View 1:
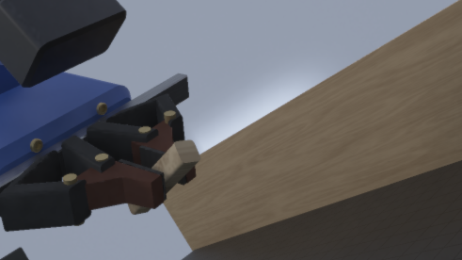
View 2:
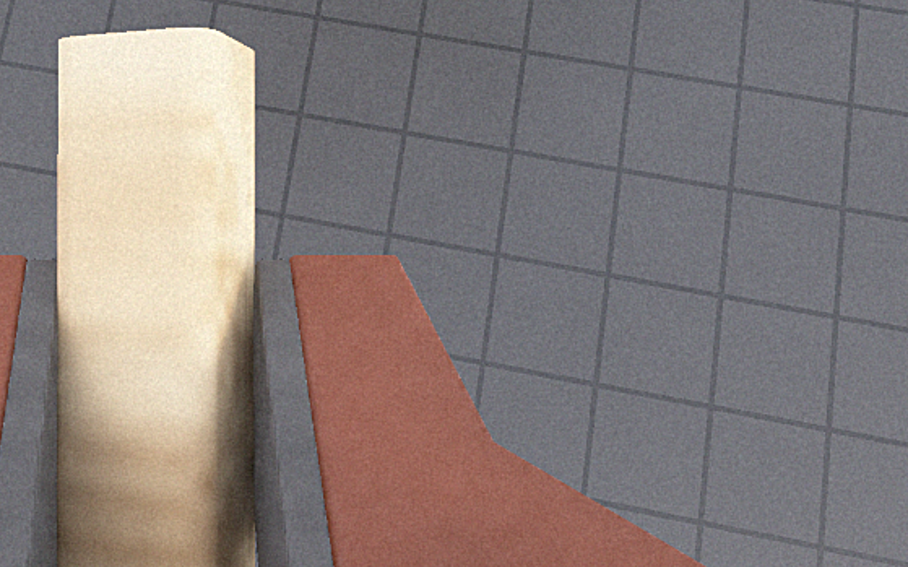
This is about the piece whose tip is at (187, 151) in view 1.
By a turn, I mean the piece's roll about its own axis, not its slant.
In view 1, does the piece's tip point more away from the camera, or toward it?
Toward
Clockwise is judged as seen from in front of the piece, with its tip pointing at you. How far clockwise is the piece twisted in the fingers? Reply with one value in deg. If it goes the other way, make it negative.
23
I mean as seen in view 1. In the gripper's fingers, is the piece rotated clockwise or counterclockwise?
Clockwise
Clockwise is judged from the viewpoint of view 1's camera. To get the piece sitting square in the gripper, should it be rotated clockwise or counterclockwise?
Counterclockwise
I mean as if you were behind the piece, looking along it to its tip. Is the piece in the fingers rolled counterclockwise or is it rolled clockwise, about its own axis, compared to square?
Counterclockwise
